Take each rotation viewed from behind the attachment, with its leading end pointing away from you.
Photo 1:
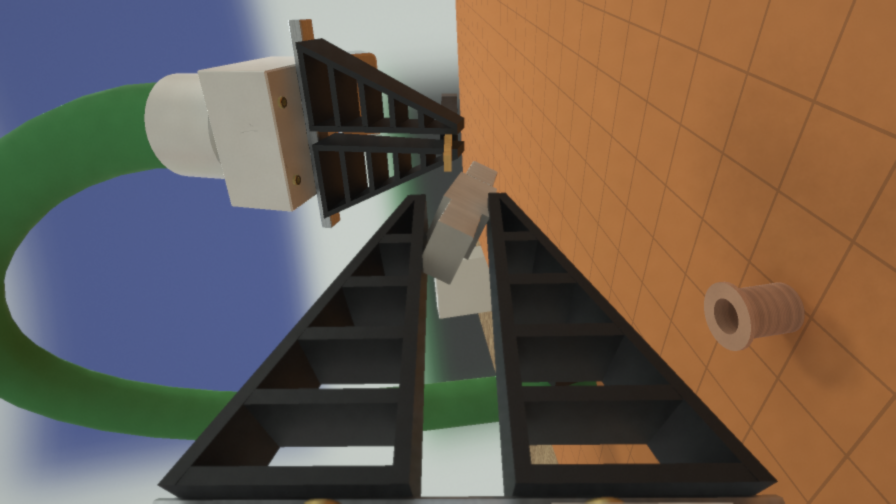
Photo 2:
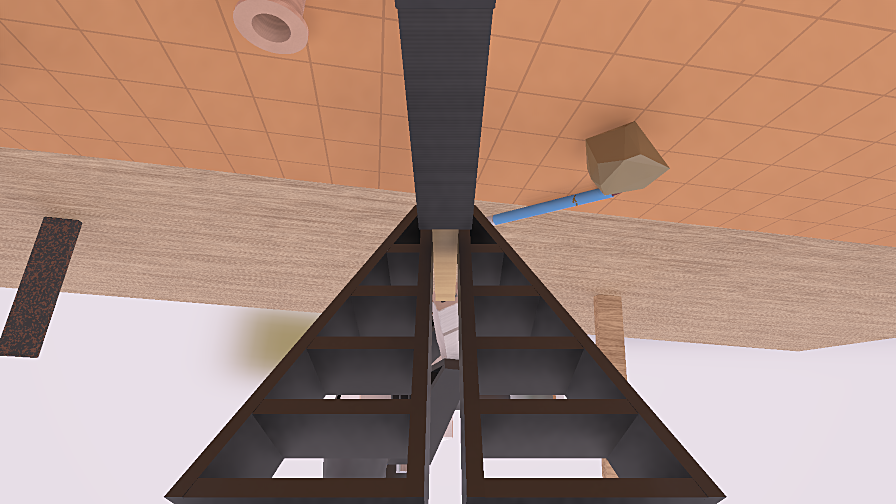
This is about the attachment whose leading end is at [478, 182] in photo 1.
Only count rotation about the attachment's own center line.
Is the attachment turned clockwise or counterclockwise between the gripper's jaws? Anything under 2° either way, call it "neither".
Clockwise
